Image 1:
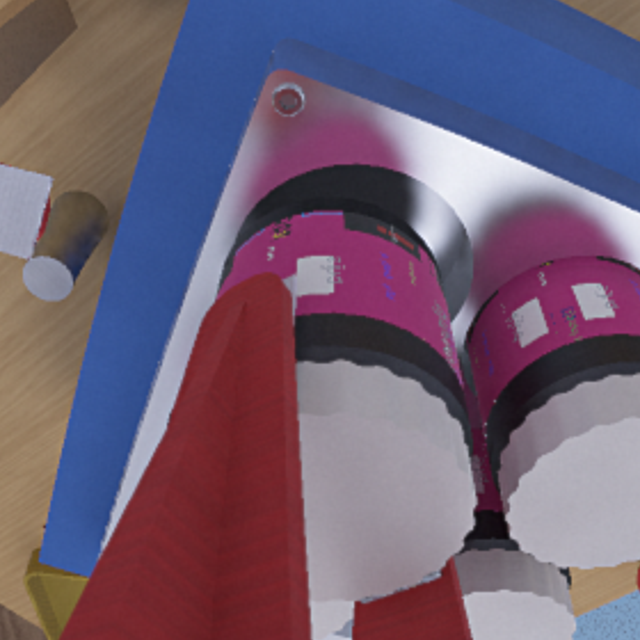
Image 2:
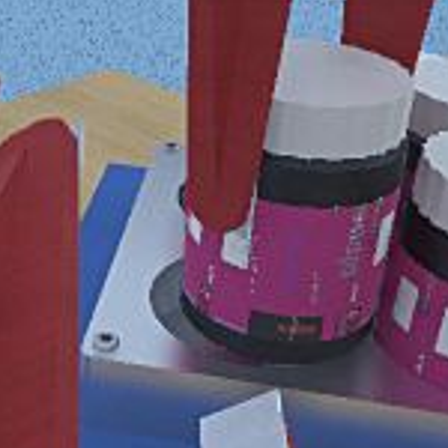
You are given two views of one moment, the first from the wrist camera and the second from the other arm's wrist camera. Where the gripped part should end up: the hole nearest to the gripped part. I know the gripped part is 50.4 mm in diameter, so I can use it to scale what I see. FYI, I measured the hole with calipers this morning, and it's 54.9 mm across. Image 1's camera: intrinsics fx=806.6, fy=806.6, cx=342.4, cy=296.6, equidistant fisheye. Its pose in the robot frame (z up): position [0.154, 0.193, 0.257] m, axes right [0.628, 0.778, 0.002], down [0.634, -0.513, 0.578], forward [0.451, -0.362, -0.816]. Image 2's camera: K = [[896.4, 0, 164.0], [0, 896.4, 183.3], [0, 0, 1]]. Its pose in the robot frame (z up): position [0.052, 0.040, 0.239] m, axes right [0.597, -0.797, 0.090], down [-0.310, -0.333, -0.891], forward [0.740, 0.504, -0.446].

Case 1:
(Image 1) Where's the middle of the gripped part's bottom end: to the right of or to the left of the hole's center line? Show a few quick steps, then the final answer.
Leading end at (330, 292), hole at (352, 273)
Gap along the axis ≈ 0.7 mm
Pushed straight in, it lands at (330, 290)
Its miss has a component of 21.7 px to the left
Scale that way ≈ 4.42 px/mm
Offset = 21.7 / 4.42 = 4.9 mm
=> left
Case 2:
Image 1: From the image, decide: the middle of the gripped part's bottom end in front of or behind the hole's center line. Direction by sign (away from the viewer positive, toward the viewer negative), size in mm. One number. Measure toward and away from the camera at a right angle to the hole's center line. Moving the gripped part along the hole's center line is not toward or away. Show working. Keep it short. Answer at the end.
Image 1: leading end at (330, 292), hole at (352, 273)
Image 2: leading end at (274, 310), hole at (251, 302)
Let g be the gap along the axis, d the offset away from image 1's camera, and s the offset to the right in image 1
s ≈ -4.9 mm
In image 1 it looks 4.1 mm out along the axis: 0.55 g + 0.83 d + 0.02 s = 4.1
In image 2 it looks -0.8 mm out along the axis: 0.84 g + 0.23 d + 0.5 s = -0.8
Solving: g = 0.7 mm, d = 4.6 mm
=> +4.6
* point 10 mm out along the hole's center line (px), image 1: (352, 299)
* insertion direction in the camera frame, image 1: [0.00, -0.58, 0.82]
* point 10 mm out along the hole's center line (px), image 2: (256, 271)
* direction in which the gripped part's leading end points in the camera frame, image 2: [-0.07, 0.89, 0.44]
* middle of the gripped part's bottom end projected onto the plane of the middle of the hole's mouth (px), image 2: (274, 312)
